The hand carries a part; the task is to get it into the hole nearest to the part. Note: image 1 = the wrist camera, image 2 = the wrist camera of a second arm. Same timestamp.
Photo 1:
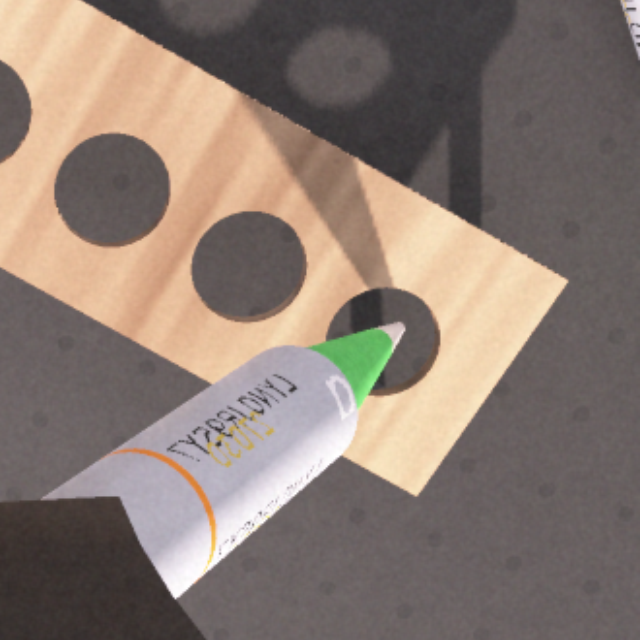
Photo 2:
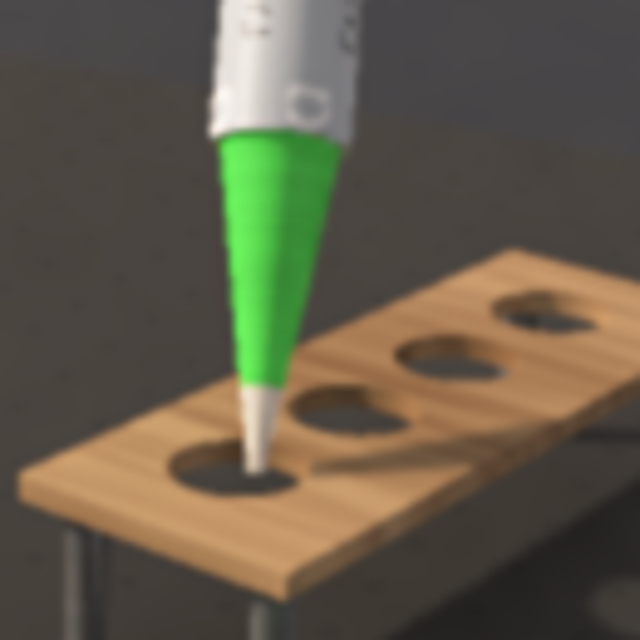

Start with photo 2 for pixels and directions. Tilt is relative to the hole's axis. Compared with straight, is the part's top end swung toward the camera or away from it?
The top end is swung away from the camera.
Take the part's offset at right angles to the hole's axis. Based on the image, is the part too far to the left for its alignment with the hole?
No
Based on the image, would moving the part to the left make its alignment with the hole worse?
No
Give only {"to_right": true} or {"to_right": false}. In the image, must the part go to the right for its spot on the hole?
{"to_right": false}
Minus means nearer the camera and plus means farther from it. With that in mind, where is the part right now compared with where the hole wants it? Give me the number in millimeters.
-2 mm
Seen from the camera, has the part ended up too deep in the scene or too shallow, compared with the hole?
Too shallow
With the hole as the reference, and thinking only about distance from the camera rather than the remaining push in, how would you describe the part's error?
Closer to the camera than the target
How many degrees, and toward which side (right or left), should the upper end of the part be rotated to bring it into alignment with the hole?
3° to the left
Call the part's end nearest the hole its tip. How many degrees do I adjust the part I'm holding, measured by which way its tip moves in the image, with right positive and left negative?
3°
